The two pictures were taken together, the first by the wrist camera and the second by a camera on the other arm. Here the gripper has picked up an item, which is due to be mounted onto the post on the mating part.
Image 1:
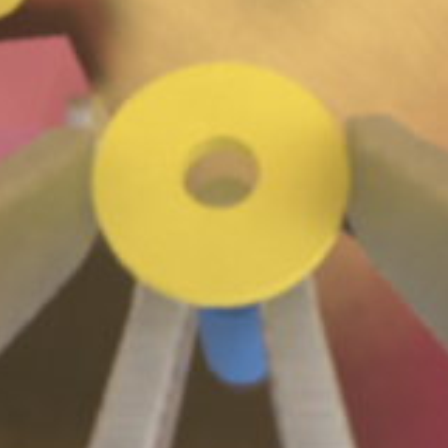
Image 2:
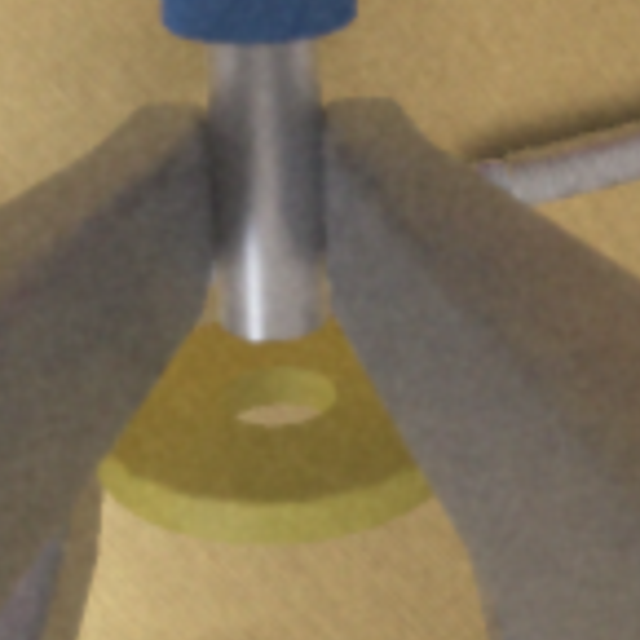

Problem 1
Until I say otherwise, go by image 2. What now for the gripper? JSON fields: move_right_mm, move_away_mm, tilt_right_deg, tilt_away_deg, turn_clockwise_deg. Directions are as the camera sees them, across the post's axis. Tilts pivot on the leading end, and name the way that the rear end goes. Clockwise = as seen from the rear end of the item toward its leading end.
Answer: {"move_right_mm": 0.0, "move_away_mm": 0.0, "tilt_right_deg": 0, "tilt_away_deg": 0, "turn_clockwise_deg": 0}
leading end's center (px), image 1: [221, 184]
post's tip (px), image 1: [224, 207]
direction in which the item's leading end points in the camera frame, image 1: [0.04, 0.48, 0.88]
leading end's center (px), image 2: [277, 394]
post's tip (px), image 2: [274, 315]
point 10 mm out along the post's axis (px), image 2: [278, 406]
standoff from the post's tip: 8.7 mm
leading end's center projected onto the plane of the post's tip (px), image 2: [274, 315]
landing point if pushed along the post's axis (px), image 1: [224, 207]
